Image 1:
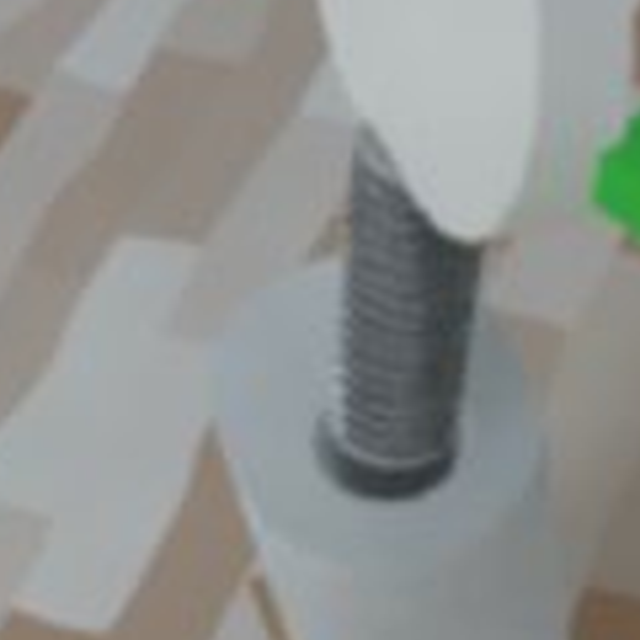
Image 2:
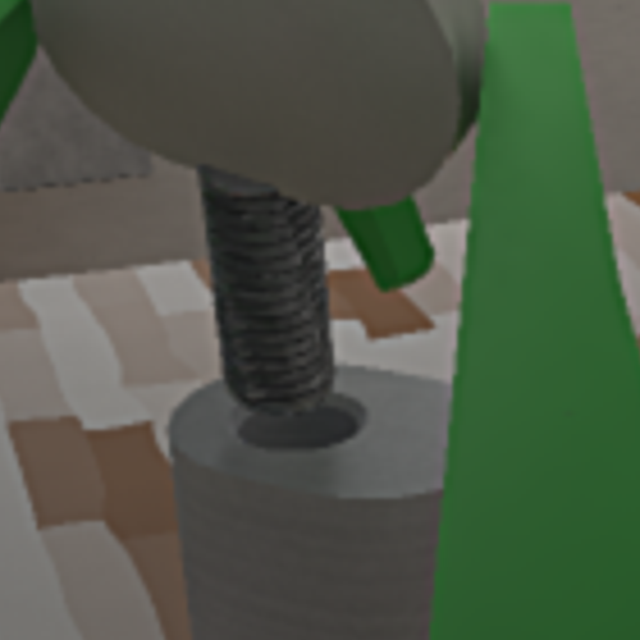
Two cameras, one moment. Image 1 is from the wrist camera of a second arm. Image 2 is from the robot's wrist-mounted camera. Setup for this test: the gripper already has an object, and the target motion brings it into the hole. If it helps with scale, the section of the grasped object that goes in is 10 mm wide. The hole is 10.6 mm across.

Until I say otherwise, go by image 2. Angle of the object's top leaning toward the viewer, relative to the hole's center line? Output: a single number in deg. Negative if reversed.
18
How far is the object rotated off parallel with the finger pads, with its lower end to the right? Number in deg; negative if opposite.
0
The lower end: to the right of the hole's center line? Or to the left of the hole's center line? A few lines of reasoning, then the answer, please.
Lower end at (280, 381), hole at (297, 419)
Gap along the axis ≈ 3.4 mm
Pushed straight in, it lands at (282, 414)
Its miss has a component of 14.3 px to the left
Scale that way ≈ 11.36 px/mm
Offset = 14.3 / 11.36 = 1.3 mm
Final answer: Left
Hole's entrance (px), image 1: (393, 435)
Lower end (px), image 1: (392, 426)
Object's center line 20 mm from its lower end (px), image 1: (419, 204)
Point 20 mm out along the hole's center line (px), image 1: (357, 266)
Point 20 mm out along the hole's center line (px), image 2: (282, 210)
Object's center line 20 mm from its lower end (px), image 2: (261, 206)
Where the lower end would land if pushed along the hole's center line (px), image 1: (398, 452)
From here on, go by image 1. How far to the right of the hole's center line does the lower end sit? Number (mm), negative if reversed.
0.1
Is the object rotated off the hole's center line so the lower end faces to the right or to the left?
Left
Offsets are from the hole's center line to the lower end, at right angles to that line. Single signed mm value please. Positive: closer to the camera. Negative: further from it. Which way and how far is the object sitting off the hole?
1.6
